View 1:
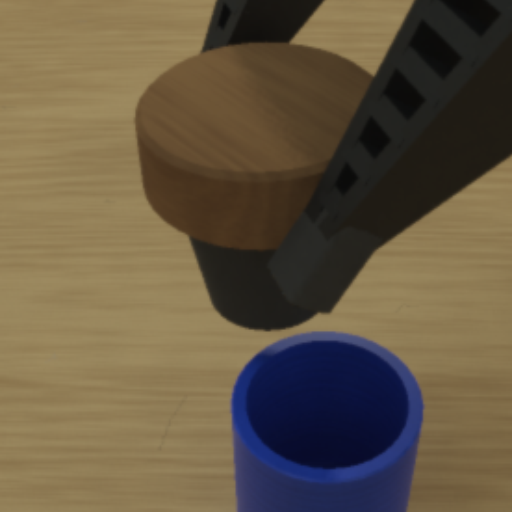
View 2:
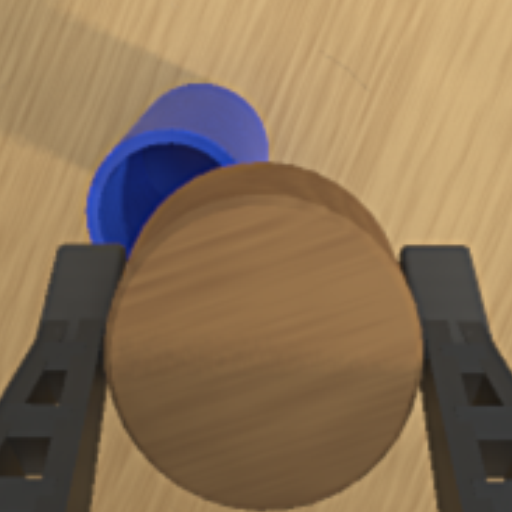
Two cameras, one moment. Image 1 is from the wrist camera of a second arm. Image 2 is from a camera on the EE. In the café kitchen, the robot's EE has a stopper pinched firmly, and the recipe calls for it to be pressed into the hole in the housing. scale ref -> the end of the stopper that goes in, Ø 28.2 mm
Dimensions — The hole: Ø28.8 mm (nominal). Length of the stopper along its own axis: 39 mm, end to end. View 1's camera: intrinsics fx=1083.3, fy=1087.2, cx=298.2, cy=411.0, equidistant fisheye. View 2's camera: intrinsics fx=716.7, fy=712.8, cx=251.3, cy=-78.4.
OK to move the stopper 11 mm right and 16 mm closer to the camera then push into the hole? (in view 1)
Not yet. Swing the stopper's back end 3° closer to the camera, pivoting on its leading end. Then make that move, and slide it straight in.
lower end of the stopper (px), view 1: (269, 288)
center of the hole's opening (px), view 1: (327, 401)
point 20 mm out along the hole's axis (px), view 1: (331, 324)
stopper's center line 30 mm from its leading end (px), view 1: (263, 149)
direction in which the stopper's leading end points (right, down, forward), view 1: [0.01, 0.66, 0.75]
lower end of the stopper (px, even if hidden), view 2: (262, 224)
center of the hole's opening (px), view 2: (170, 215)
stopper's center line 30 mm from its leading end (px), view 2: (262, 317)
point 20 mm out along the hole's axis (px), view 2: (147, 264)
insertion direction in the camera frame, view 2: [0.08, 0.00, 1.00]
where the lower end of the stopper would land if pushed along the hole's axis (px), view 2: (266, 199)
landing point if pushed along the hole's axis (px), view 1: (269, 333)
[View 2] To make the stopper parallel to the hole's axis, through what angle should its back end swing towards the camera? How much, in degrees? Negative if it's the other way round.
-1
